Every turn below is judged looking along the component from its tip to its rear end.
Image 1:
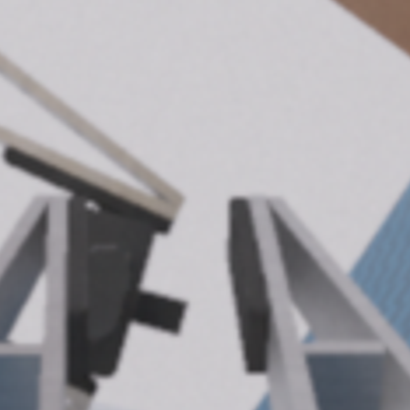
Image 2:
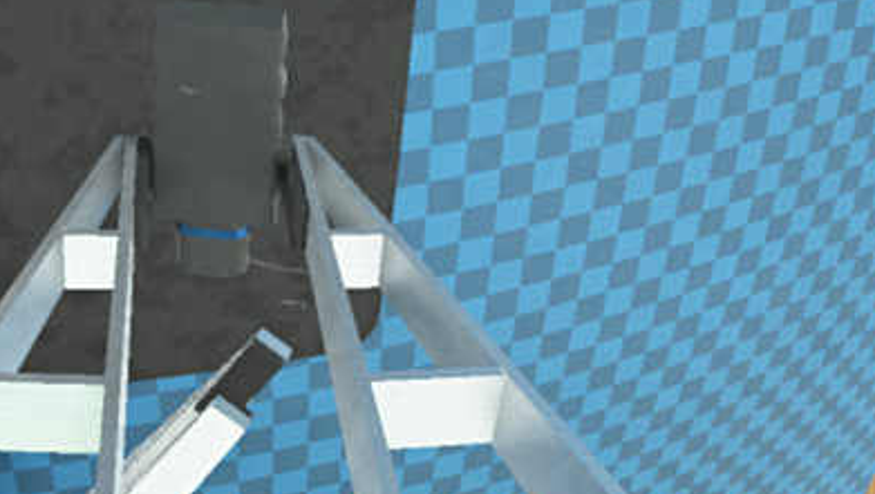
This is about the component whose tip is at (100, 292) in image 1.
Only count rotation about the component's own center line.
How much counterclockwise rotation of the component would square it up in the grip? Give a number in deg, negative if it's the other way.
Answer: -9

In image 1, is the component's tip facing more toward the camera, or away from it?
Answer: toward
